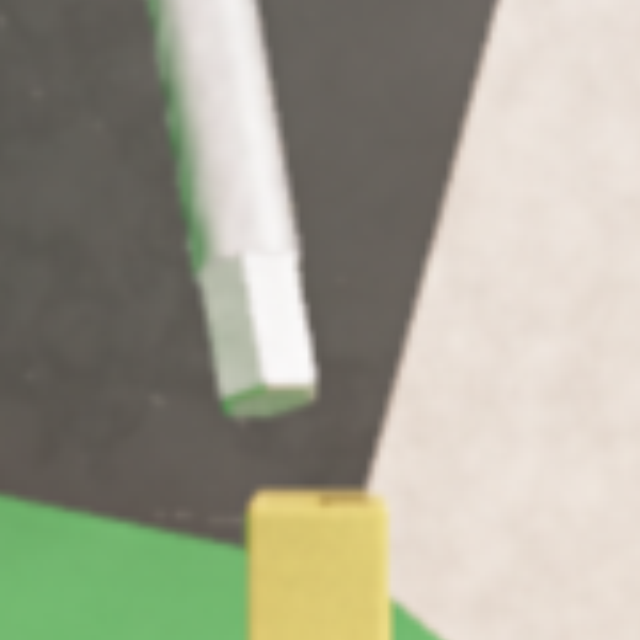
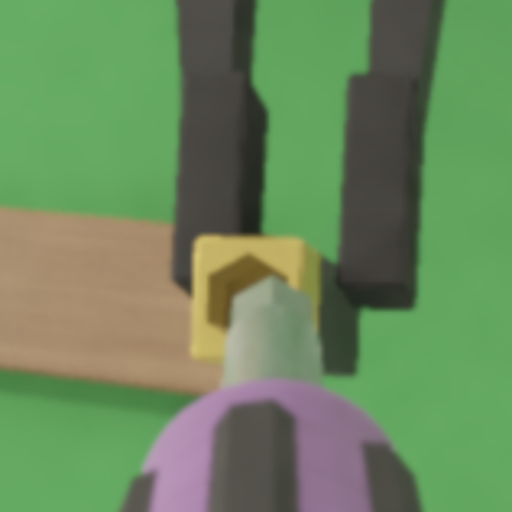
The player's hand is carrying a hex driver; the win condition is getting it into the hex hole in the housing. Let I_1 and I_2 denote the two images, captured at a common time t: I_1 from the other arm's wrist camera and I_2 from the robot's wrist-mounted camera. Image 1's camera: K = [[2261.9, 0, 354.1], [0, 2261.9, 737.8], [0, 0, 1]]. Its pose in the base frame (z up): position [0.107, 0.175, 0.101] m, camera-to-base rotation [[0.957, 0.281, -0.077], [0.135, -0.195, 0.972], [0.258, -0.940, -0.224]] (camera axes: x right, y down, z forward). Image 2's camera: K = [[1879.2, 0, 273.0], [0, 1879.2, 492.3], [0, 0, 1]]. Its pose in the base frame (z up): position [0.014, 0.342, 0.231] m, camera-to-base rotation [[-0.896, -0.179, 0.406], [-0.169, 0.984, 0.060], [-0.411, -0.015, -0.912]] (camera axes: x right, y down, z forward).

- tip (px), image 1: (270, 402)
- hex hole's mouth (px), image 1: (318, 500)
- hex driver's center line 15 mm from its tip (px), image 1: (236, 204)
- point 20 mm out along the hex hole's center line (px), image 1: (317, 213)
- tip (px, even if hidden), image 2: (272, 318)
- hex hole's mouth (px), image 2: (247, 299)
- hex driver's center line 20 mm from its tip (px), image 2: (273, 385)
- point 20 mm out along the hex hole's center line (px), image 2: (202, 282)
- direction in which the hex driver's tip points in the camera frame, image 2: [0.00, -0.34, 0.94]
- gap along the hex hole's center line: 6.8 mm
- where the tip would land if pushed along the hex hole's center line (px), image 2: (285, 322)
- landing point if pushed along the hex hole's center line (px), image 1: (270, 497)
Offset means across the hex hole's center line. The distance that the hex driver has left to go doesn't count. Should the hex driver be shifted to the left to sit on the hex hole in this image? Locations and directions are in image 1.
No
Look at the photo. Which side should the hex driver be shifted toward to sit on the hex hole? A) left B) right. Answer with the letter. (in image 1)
B
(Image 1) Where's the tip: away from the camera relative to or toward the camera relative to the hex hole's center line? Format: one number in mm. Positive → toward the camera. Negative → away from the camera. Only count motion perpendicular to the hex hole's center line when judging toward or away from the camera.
-2.0
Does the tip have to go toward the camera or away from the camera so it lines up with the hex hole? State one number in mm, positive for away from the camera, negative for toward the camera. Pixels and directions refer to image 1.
-2.0
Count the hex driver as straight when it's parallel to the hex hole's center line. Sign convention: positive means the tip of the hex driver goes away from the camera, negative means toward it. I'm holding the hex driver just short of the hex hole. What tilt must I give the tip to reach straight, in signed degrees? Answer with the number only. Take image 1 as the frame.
18
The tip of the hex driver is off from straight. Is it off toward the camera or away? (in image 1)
toward
